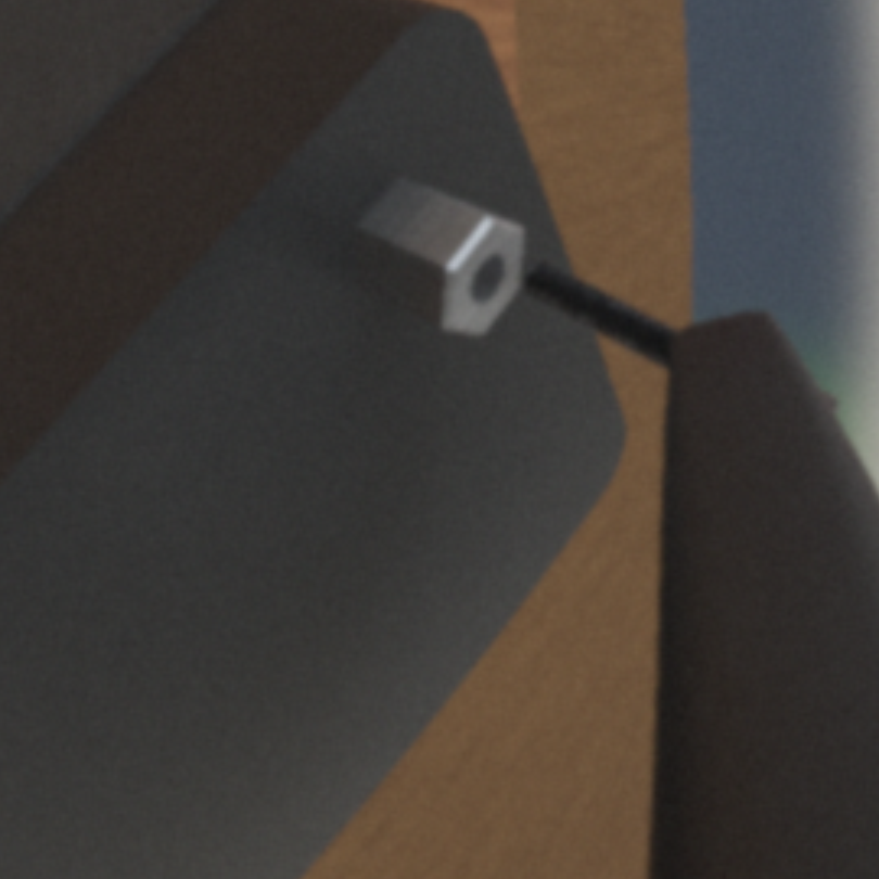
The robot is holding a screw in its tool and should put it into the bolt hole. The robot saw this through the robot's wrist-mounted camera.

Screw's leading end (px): (532, 276)
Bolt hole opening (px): (488, 279)
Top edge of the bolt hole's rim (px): (499, 254)
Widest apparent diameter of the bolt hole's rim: 54 px
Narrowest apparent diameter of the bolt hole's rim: 28 px
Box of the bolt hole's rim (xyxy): [470, 253, 505, 304]
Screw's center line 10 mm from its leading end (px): (649, 337)
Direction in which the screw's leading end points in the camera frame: [-0.73, -0.39, 0.56]
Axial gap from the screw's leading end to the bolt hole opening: 1.3 mm
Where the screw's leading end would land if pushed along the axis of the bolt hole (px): (519, 270)
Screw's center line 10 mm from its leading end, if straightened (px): (647, 327)
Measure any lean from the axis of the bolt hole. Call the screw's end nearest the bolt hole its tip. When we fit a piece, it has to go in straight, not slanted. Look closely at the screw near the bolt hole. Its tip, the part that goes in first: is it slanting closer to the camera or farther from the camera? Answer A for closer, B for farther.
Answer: A
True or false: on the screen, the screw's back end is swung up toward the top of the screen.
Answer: False
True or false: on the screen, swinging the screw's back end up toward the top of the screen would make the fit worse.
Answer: False
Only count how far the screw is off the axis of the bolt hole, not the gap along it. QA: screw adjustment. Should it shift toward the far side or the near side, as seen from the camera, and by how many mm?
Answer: Near side, 3.5 mm
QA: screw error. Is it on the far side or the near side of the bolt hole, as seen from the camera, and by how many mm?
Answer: Far side, 3.5 mm
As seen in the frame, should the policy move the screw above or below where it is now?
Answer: Below
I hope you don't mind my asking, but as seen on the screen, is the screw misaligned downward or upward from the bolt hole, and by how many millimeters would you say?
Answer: Upward, 1.5 mm
